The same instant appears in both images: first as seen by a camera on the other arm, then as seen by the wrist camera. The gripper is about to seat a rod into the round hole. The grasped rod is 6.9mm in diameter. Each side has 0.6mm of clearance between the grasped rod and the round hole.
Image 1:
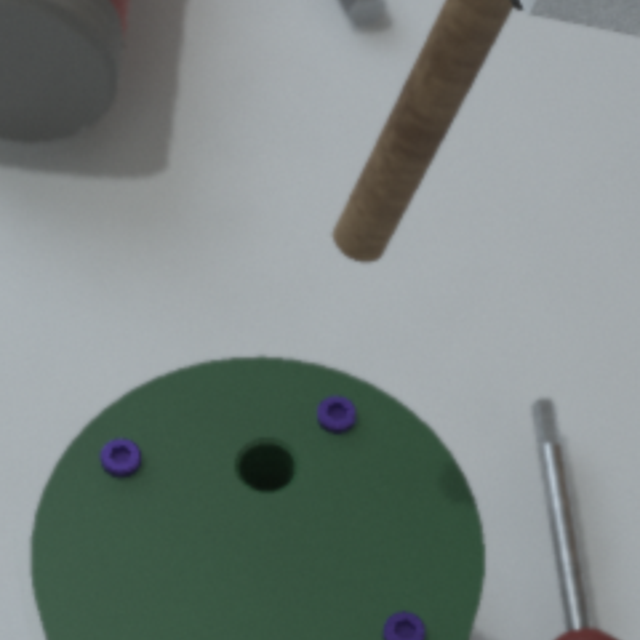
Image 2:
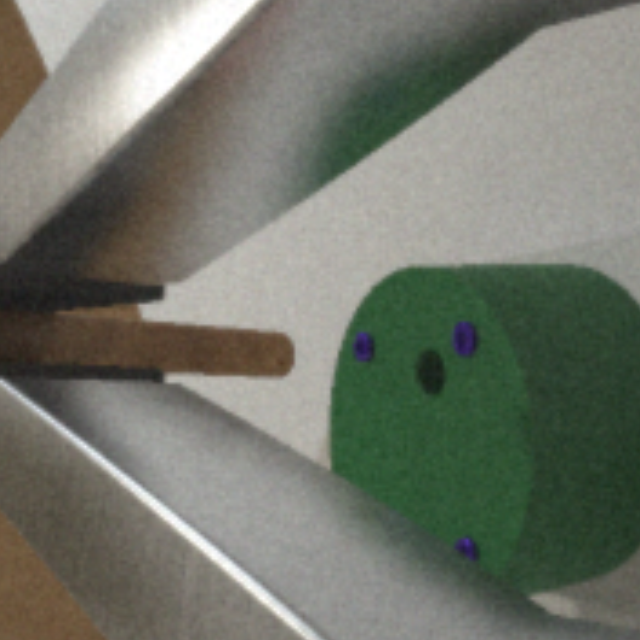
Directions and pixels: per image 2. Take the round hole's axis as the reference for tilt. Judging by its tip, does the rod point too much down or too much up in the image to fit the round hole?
down

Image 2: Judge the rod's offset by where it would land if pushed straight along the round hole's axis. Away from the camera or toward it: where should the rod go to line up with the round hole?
Away from it

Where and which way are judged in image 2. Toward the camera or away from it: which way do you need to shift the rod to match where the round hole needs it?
Away

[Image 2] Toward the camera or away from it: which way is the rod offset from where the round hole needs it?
Toward

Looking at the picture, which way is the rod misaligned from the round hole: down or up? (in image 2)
Up

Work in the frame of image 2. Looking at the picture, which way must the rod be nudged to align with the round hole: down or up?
Down

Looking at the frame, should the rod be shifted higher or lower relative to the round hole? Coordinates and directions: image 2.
Lower

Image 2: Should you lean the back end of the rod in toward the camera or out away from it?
away

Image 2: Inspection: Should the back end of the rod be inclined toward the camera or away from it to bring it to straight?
The back end should be inclined 20° away from the camera.
